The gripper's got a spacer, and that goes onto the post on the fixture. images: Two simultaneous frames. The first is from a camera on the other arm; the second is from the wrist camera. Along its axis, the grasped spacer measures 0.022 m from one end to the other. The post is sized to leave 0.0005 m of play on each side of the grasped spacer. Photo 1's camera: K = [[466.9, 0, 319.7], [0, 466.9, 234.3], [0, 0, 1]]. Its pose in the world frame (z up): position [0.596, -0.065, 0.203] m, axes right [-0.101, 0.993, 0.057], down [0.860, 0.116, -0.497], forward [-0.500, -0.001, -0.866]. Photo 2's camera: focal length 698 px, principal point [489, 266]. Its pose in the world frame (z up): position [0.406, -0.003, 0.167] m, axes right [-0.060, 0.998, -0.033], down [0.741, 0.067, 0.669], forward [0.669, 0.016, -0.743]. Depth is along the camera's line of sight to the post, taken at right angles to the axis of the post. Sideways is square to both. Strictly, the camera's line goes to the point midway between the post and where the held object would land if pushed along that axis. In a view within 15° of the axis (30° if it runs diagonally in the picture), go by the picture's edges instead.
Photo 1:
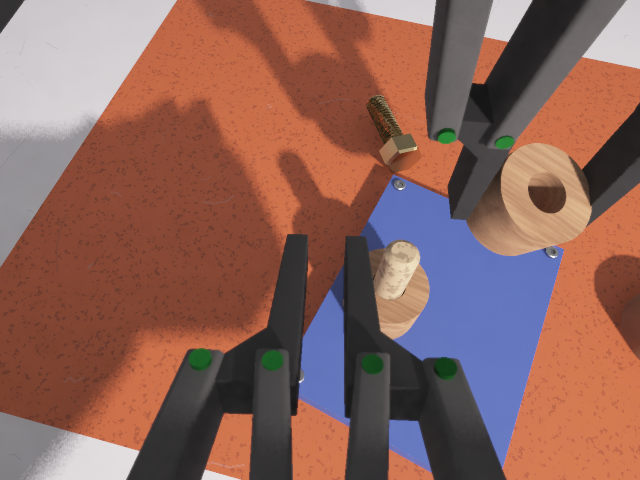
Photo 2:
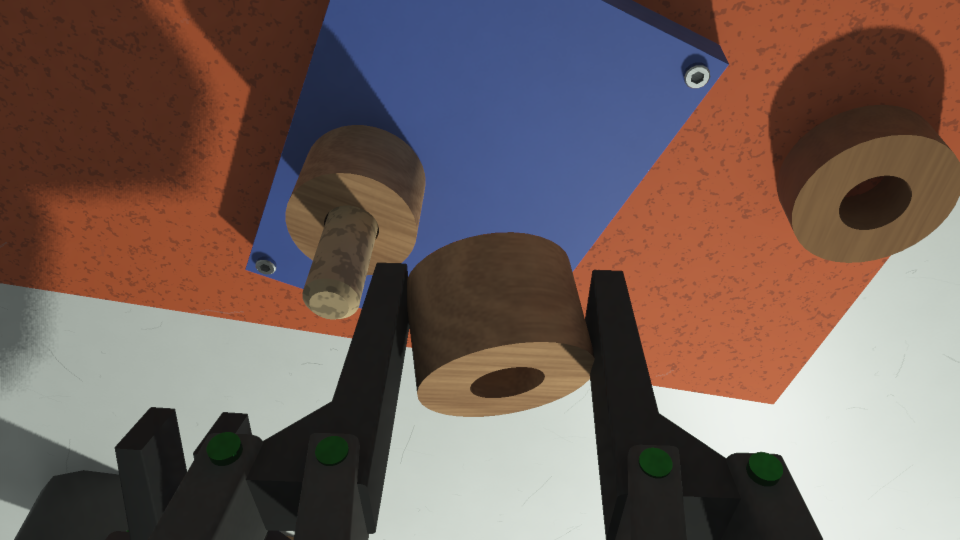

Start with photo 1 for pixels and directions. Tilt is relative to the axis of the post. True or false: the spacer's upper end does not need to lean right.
true
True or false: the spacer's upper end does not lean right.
false
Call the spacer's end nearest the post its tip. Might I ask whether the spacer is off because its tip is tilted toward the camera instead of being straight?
No
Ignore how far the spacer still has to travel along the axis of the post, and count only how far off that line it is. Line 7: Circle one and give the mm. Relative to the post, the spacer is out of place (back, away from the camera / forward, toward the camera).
Back, away from the camera, 32 mm
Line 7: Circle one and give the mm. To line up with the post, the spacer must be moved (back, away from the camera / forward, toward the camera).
Forward, toward the camera, 32 mm
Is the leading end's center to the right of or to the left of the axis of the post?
right
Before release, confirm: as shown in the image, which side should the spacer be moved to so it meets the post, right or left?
Left
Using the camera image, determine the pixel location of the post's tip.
[403, 252]
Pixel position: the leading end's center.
[504, 210]
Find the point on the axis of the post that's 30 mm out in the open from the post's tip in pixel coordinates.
[425, 205]
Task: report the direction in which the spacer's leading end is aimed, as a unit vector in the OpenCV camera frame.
[-0.23, 0.21, 0.95]
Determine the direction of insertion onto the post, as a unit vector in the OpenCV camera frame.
[-0.06, 0.50, 0.87]
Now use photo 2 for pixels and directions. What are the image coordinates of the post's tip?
[329, 305]
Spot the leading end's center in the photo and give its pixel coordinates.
[488, 279]
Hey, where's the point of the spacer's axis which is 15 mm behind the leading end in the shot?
[501, 348]
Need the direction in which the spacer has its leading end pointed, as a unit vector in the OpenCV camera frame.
[-0.16, -0.84, 0.52]
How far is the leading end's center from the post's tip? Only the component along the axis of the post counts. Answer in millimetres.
7 mm
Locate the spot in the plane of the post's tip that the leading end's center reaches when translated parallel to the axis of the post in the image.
[489, 256]
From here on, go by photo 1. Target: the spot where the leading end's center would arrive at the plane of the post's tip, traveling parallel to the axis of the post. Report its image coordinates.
[496, 221]
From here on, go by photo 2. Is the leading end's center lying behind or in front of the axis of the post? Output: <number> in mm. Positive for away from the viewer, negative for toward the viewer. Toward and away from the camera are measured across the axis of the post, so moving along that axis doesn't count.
-22
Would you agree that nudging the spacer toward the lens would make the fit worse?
Yes
